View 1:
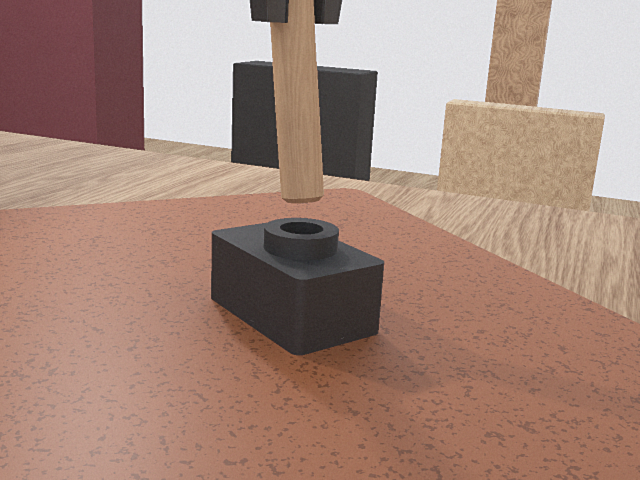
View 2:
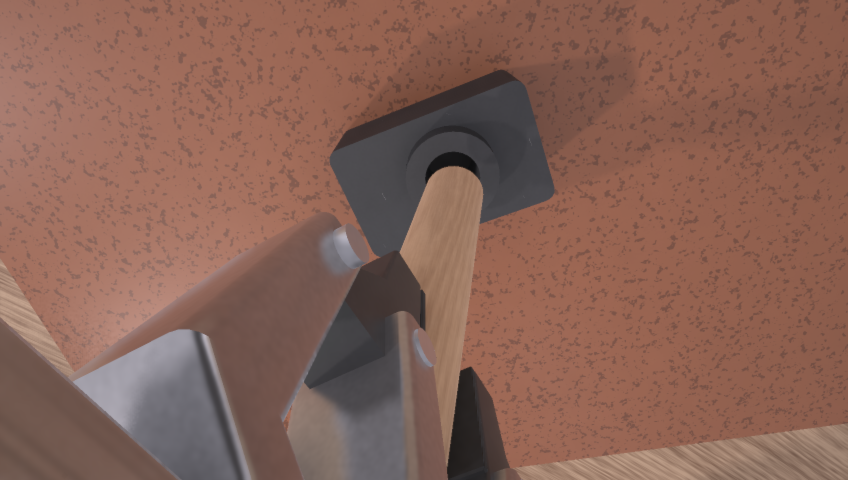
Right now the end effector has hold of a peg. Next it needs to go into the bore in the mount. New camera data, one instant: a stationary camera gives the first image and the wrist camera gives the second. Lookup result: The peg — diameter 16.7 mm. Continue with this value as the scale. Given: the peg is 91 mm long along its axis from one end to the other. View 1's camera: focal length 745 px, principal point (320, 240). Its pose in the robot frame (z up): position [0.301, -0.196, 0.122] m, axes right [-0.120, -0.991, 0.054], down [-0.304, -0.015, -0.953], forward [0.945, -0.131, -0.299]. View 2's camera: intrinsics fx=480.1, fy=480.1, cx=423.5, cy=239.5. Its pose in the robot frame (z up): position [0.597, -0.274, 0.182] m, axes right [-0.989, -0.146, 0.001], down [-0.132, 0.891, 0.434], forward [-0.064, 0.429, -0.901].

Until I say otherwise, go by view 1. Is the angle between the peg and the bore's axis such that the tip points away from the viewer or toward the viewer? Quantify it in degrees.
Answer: Toward, 8 deg
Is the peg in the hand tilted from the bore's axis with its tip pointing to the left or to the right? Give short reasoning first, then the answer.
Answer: Tip at (302, 201)
50 mm back along its center line: (295, 70)
If it were straight, that would be at (309, 70)
The difference has a component of 14.3 px to the left
At about 2.67 px/mm, that's 14.3 / 2.67 = 5.4 mm
Its tail end leans asin(5.4 / 50) = 6° that way, so its tip points to the right
Answer: Right
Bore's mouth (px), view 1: (301, 227)
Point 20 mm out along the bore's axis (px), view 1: (304, 178)
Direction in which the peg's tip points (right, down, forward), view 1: [0.06, 0.98, 0.17]
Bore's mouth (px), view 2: (452, 178)
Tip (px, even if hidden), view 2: (454, 190)
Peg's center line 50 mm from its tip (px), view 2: (429, 288)
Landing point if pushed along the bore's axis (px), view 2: (452, 178)
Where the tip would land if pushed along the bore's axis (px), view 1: (301, 228)
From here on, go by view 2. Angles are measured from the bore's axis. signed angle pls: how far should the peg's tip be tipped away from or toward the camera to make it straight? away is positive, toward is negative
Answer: +2°
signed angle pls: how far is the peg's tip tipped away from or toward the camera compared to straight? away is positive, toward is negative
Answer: -2°
